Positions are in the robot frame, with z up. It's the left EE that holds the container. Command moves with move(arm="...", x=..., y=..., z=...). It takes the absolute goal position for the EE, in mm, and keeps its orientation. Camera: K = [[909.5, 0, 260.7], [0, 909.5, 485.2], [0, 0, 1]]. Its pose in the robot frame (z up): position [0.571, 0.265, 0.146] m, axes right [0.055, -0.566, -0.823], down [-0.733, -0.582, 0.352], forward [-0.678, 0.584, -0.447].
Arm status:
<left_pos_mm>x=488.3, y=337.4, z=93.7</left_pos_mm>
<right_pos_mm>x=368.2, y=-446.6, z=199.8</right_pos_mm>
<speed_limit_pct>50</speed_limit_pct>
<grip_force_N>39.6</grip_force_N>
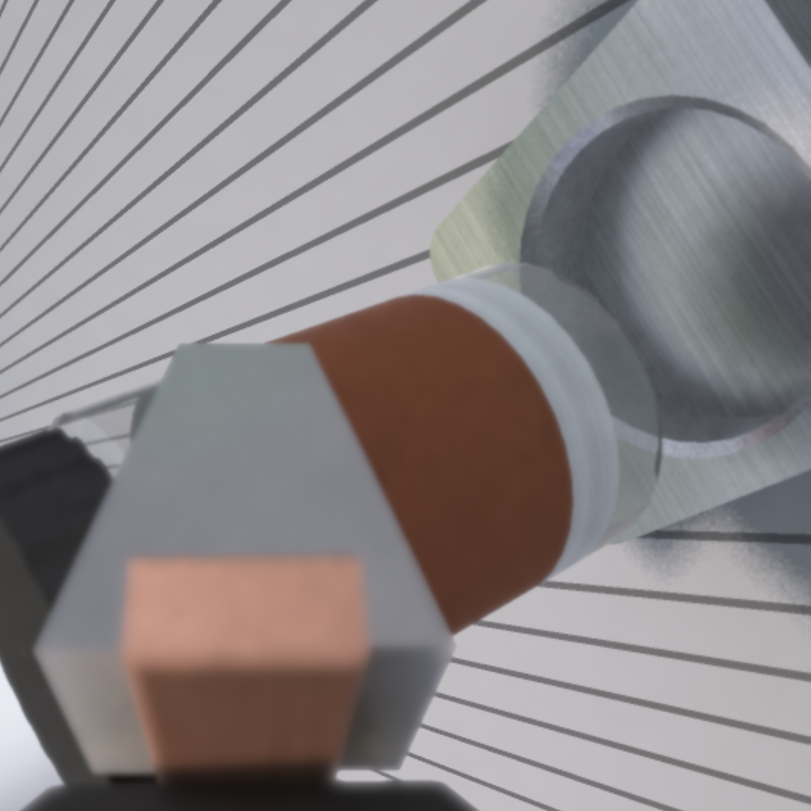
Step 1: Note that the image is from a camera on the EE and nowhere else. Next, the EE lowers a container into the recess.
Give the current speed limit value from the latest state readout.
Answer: 50%

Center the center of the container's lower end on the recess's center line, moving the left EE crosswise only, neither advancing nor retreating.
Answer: move(arm="left", x=501.6, y=338.8, z=93.7)

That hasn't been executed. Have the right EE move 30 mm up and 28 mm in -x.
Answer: move(arm="right", x=340.2, y=-446.6, z=229.8)
